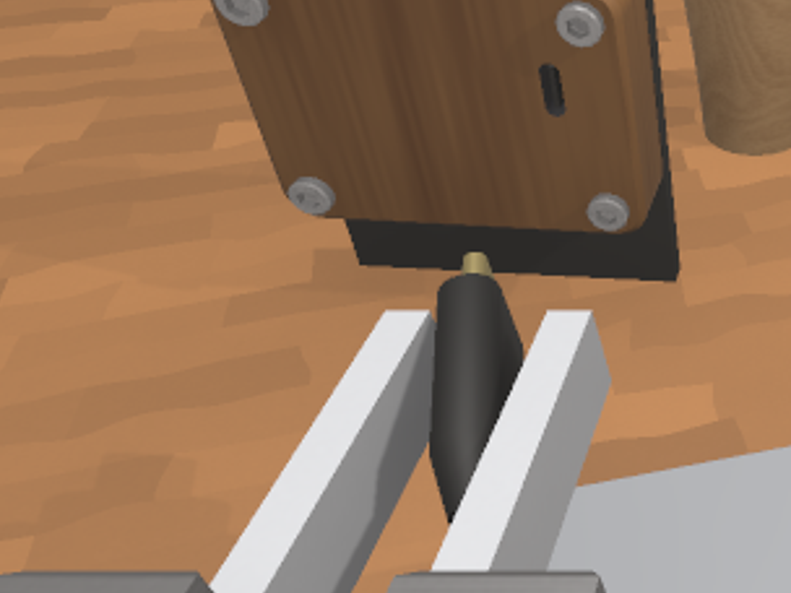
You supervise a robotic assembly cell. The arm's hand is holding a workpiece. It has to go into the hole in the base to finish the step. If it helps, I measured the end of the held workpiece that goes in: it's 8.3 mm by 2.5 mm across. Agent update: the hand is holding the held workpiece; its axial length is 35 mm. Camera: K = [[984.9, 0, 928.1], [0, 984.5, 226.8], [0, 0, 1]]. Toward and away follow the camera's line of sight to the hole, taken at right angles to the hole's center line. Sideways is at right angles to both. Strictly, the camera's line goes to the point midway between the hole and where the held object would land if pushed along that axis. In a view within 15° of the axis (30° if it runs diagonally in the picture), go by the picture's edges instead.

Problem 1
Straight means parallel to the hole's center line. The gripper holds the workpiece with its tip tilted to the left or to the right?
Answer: The tip is tilted to the left.
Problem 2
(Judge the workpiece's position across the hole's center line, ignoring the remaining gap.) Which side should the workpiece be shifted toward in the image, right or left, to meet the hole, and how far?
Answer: Left, 4.5 mm
